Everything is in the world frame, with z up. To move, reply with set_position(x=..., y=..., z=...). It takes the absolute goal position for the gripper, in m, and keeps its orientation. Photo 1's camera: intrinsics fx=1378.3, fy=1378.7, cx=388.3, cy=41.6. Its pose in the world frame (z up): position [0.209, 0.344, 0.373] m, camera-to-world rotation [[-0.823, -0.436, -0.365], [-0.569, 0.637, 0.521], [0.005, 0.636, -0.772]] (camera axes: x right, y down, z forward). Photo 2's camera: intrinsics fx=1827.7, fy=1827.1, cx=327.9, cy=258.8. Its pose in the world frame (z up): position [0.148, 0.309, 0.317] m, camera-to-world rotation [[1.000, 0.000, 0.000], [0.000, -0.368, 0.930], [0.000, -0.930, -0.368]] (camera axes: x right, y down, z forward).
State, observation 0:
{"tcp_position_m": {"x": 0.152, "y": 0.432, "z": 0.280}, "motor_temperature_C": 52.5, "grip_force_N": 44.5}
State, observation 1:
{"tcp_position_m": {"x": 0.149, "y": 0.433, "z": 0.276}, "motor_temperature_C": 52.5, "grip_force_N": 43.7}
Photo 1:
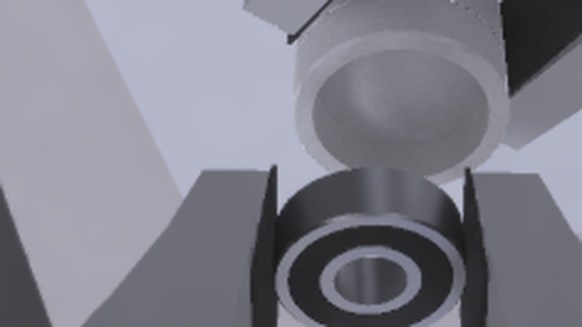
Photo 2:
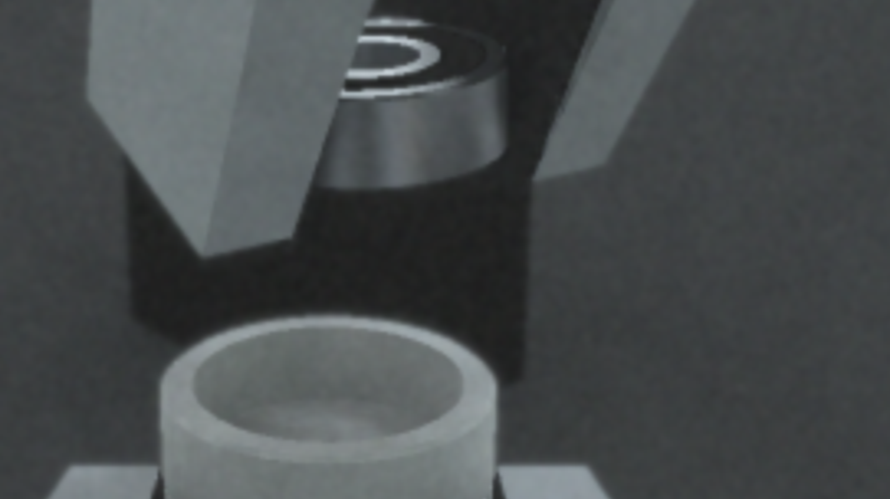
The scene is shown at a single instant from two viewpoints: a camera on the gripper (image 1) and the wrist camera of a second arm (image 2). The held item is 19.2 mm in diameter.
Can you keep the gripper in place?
set_position(x=0.149, y=0.433, z=0.276)
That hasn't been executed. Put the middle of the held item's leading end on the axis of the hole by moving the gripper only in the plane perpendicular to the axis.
set_position(x=0.146, y=0.431, z=0.276)
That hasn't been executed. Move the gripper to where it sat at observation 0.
set_position(x=0.152, y=0.432, z=0.280)
